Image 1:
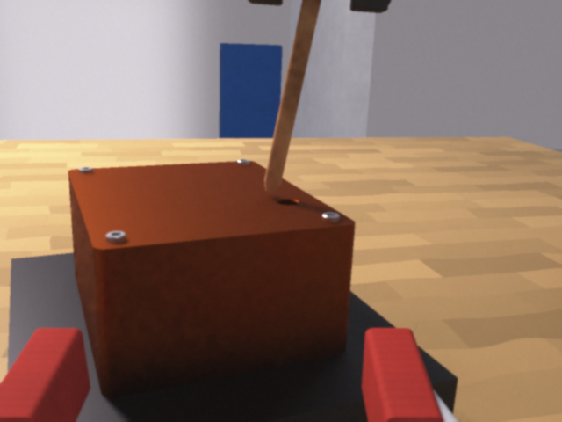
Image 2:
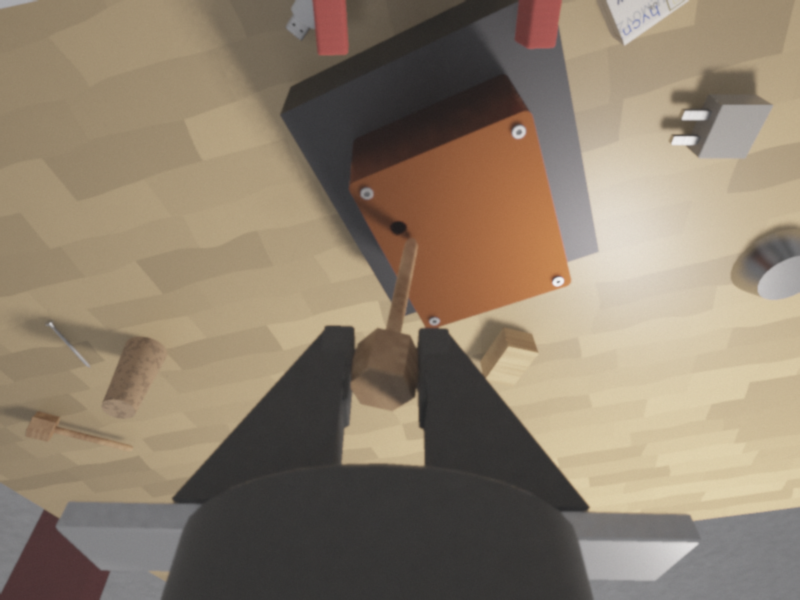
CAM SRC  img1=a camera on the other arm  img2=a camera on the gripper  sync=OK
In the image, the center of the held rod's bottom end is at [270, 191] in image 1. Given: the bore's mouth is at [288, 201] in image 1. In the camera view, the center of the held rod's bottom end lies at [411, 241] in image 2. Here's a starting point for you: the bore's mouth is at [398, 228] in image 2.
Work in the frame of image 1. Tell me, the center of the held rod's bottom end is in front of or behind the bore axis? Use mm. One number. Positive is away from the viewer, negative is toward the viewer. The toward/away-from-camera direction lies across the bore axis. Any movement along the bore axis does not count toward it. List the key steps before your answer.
Image 1: tip at [270, 191], bore at [288, 201]
Image 2: tip at [411, 241], bore at [398, 228]
Let g be the gap along the axis, d the offset away from image 1's camera, and s the offset to the right in image 1
s ≈ -5.2 mm
In image 1 it looks 2.9 mm out along the axis: 0.96 g + 0.27 d = 2.9
In image 2 it looks 5.3 mm out along the axis: 0.55 g + 0.83 d - 0.05 s = 5.3
Solving: g = 1.6 mm, d = 5.0 mm
Answer: 5.0
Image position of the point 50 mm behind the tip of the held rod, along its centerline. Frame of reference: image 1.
[308, 17]
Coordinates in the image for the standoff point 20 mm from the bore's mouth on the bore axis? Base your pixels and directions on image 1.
[290, 133]
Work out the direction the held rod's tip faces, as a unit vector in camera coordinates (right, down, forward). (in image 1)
[-0.21, 0.93, 0.29]
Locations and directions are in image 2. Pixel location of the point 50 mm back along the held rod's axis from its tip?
[393, 332]
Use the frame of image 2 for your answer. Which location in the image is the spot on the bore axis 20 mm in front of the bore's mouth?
[400, 260]
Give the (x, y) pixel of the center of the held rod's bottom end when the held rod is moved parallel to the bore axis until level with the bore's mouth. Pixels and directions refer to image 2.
[411, 238]
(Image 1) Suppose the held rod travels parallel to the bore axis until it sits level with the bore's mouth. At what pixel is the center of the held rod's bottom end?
[270, 196]
